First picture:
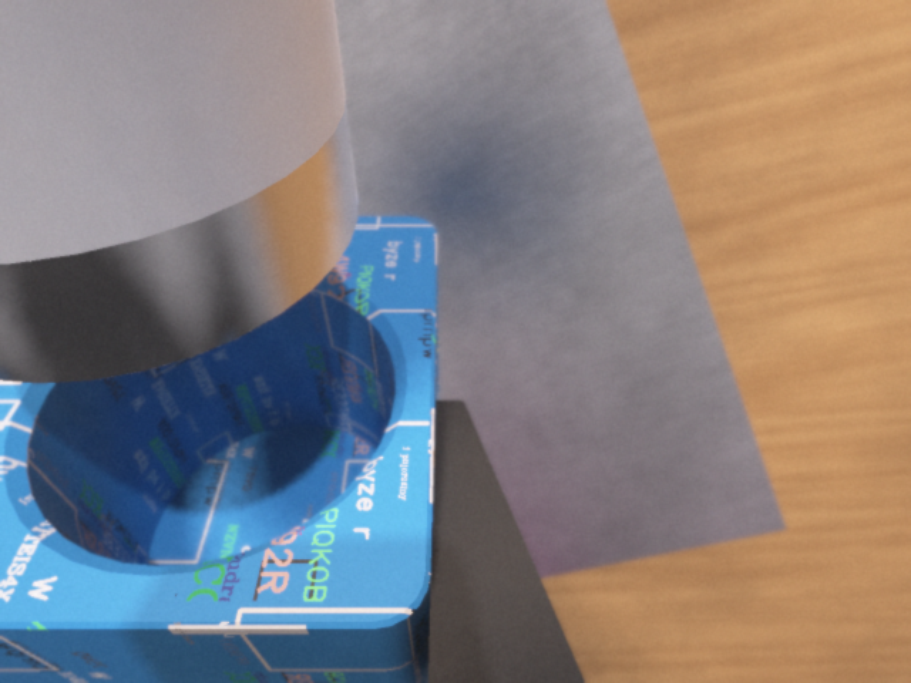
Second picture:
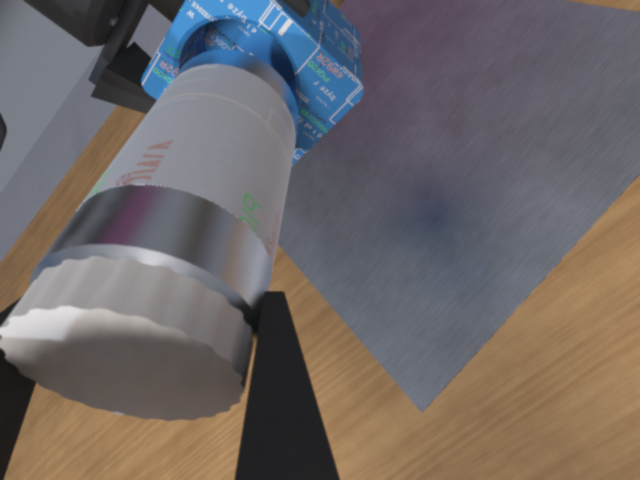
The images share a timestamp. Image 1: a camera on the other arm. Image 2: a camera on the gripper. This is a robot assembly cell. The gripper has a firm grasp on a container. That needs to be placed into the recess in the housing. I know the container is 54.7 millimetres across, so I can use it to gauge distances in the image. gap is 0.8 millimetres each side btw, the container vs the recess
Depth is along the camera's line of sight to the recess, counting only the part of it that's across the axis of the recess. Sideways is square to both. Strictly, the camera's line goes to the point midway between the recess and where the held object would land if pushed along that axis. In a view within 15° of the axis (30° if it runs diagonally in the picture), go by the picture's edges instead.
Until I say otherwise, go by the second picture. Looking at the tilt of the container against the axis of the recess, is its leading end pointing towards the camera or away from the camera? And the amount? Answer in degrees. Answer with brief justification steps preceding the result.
If it were straight, the container would be seen about 31° from end-on
It's seen about 31° from end-on
Its rear end leans 31 - 31 = 0°
Answer: 0°

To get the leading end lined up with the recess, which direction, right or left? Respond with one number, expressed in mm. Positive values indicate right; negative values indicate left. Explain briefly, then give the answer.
Leading end at (236, 113), recess at (237, 84)
Gap along the axis ≈ 26.4 mm
Pushed straight in, it lands at (246, 86)
Its miss has a component of 10.0 px right
Scale that way ≈ 2.2 px/mm
Offset = 10.0 / 2.2 = 4.5 mm
Answer: -4.5

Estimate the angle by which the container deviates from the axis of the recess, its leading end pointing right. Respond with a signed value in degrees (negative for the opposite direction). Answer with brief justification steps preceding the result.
Leading end at (236, 113)
50 mm back along its center line: (206, 184)
If it were straight, that would be at (207, 184)
The difference has a component of 0.6 px left
At about 3.03 px/mm, that's 0.6 / 3.03 = 0.2 mm
Its rear end leans asin(0.2 / 50) = 0° that way
Answer: 0

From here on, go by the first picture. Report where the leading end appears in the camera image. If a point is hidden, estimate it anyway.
(150, 232)

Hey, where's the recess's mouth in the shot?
(218, 385)

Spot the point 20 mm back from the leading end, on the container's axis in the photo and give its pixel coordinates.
(80, 75)

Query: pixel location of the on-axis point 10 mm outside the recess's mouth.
(198, 342)

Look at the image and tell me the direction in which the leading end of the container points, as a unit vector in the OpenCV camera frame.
[0.00, 0.69, 0.72]

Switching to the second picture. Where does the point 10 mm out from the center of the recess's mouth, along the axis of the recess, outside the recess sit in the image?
(232, 94)

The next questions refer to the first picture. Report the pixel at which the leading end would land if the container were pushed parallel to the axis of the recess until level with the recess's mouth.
(210, 366)
